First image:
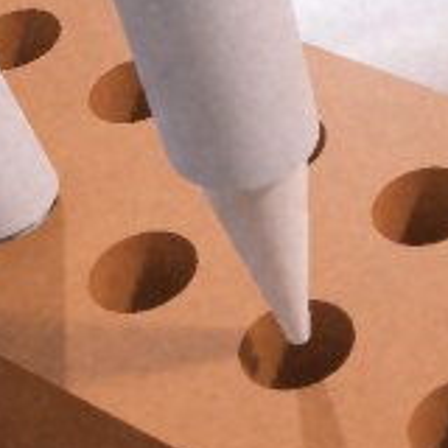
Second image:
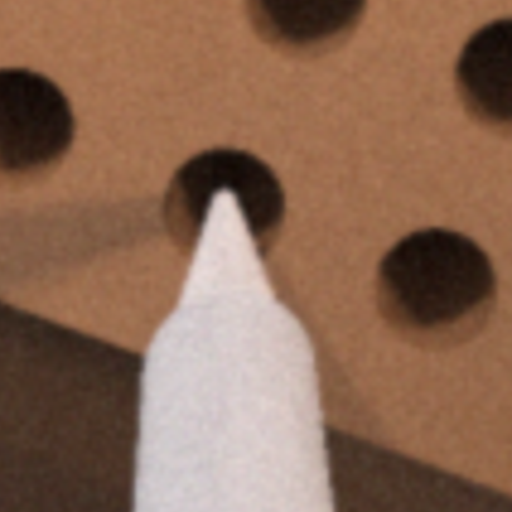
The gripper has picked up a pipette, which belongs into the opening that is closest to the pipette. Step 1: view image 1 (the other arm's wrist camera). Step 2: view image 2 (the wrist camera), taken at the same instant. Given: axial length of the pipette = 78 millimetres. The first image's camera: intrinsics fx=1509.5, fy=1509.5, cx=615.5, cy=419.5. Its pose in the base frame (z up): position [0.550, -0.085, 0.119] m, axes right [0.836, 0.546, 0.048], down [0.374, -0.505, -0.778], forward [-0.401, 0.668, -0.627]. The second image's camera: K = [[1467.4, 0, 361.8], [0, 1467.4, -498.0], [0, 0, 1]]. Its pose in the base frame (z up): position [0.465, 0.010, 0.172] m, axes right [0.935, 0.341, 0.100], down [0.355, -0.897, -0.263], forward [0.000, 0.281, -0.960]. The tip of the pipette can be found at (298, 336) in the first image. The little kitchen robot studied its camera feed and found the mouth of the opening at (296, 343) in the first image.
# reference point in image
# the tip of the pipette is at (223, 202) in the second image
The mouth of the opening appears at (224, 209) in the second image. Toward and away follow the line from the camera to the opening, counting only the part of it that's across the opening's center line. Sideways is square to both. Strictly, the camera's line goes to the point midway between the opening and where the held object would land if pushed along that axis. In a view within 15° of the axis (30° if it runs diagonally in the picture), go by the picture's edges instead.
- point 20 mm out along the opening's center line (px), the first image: (222, 169)
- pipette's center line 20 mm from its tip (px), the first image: (250, 165)
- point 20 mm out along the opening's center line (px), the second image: (196, 352)
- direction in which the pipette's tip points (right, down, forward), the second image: [-0.11, -0.01, 0.99]
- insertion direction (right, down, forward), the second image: [0.00, 0.00, 1.00]
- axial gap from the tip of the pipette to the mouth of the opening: 0 mm
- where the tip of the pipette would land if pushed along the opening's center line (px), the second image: (224, 201)
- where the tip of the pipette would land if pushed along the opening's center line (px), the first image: (299, 337)
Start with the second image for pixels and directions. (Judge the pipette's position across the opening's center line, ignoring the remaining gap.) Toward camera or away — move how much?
1 mm away from the camera.
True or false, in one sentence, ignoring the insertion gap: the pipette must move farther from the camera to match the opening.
True, it must move farther from the camera.
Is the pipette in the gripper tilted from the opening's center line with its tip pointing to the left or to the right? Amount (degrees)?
left, 6 degrees
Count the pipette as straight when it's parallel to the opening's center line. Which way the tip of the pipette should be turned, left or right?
It should be turned to the right.
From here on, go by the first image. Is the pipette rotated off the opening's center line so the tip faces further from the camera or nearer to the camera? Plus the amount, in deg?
further, 4 degrees
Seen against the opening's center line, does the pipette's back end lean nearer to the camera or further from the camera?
nearer
